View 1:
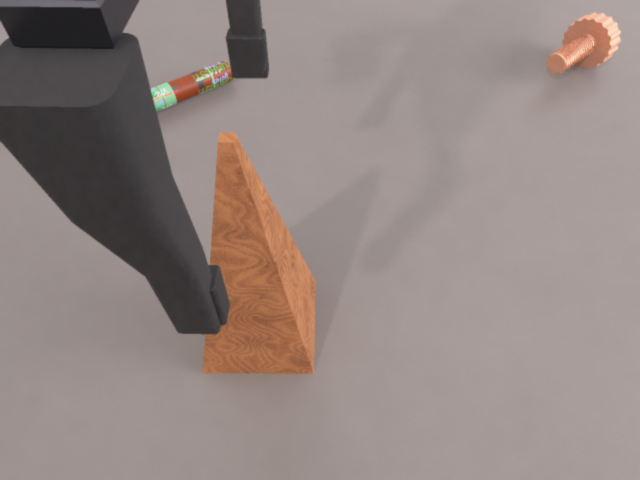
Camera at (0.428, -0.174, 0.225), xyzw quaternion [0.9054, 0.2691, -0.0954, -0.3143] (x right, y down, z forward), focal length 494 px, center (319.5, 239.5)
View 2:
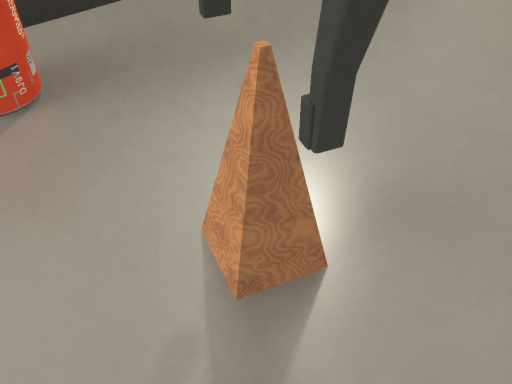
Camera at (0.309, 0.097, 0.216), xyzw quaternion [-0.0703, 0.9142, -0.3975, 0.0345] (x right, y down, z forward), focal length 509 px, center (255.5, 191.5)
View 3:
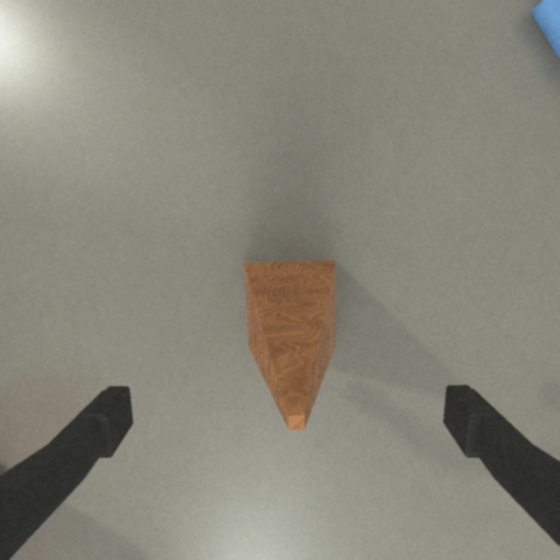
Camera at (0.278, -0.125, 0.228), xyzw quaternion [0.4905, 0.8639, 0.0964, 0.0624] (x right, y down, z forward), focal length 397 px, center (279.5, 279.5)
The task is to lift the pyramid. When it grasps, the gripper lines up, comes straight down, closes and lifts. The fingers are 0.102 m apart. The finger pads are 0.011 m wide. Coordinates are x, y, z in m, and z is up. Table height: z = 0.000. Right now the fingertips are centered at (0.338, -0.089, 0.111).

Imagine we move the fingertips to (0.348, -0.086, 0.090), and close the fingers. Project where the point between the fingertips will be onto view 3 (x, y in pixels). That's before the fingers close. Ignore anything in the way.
(280, 399)

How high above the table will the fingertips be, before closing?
0.090 m

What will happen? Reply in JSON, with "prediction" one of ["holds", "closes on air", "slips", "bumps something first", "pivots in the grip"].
{"prediction": "holds"}
